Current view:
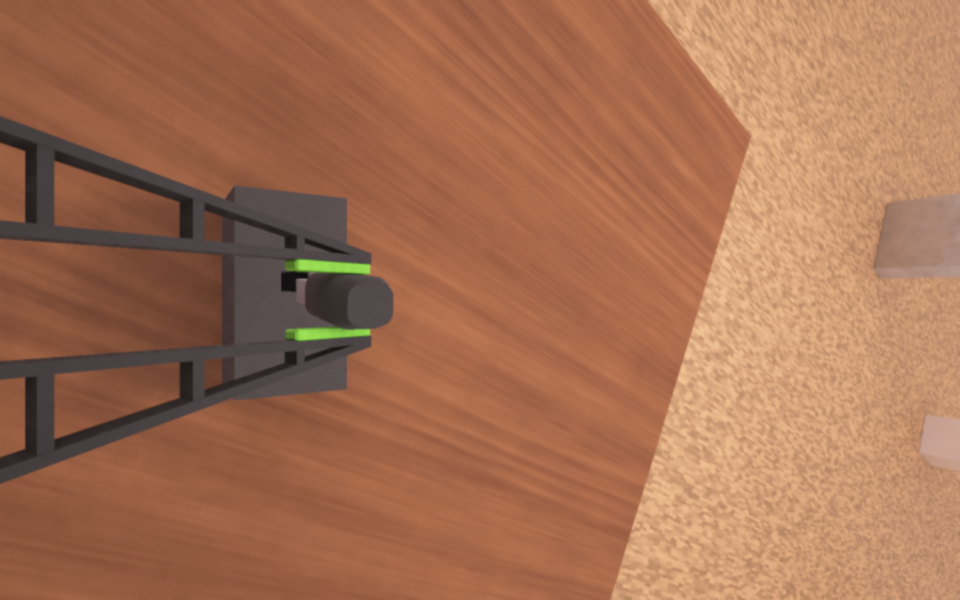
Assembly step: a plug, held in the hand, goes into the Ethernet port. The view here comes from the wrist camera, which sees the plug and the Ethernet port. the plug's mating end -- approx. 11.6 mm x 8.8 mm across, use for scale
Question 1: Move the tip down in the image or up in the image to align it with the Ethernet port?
up

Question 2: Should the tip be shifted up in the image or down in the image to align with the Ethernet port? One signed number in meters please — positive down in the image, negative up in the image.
-0.0033

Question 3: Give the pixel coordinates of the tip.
(316, 290)

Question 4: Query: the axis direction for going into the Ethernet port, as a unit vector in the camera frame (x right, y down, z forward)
[-0.55, 0.00, 0.83]

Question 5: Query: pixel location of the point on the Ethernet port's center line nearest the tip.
(316, 279)

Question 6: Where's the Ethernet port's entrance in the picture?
(299, 281)

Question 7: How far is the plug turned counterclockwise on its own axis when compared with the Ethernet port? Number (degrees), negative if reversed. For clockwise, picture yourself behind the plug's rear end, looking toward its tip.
0

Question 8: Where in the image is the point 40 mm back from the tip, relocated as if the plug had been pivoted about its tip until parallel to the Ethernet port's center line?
(364, 287)

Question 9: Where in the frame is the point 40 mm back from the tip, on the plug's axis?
(361, 302)

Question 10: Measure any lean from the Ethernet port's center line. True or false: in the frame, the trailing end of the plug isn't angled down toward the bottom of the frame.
False

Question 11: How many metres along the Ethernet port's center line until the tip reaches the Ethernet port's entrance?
Hard to tell when looking along the axis: roughly 0.0150 to 0.0340 m. A look from the side would help.

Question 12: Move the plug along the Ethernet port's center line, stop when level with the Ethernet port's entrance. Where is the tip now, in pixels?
(299, 291)
